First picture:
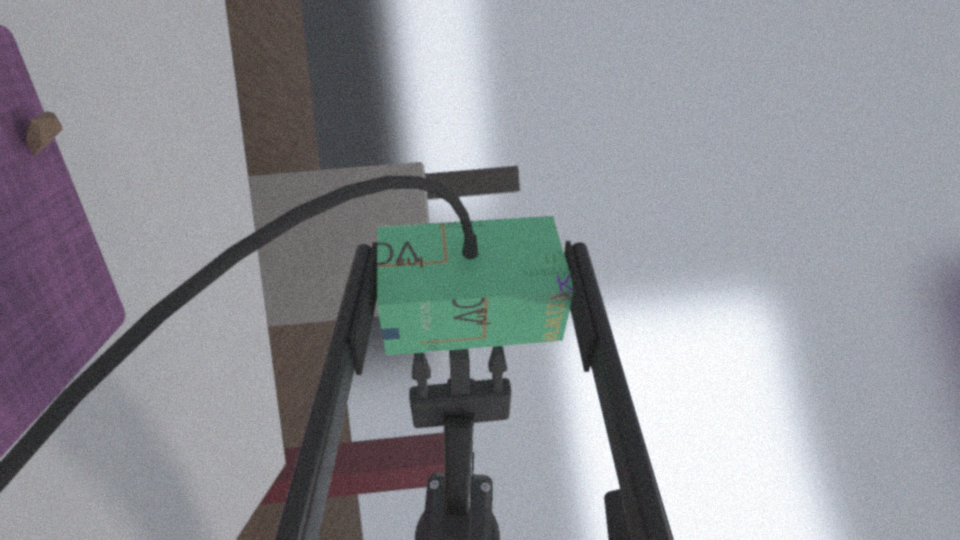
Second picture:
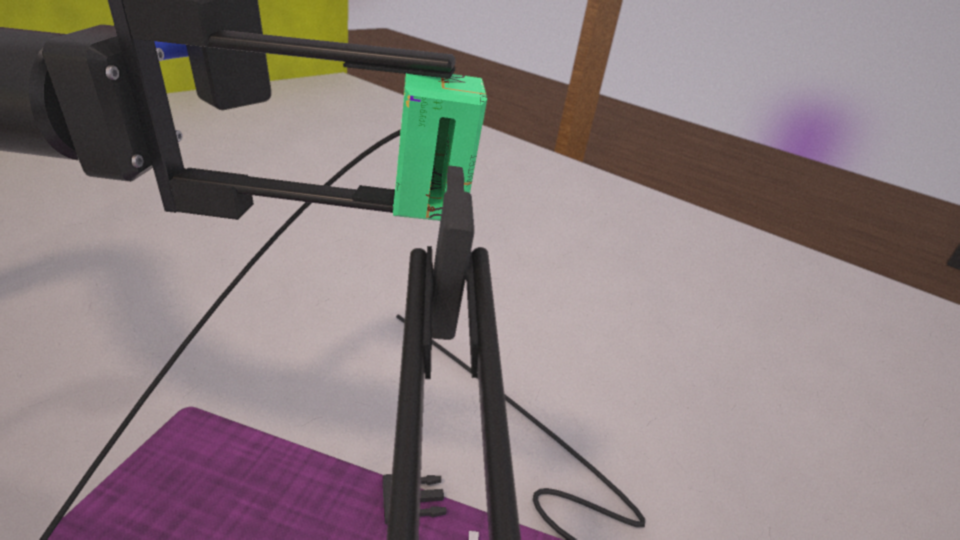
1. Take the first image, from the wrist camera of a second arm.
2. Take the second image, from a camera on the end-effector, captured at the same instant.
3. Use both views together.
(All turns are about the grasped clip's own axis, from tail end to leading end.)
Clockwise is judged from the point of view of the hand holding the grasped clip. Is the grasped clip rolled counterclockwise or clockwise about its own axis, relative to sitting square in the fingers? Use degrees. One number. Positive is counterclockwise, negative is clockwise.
-9
